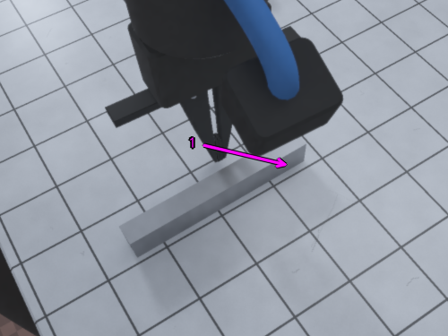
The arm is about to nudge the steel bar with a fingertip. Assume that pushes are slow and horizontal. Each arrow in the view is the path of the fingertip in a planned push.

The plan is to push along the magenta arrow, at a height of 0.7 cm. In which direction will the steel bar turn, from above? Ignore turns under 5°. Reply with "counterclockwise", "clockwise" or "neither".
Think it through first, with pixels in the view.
The push goes from (204, 145) to (284, 164).
In the view, it goes mostly right.
The center of mass is at (217, 191).
The push's line passes above the center of mass.
Pushing right, above the center of mass, turns it clockwise.
Answer: clockwise
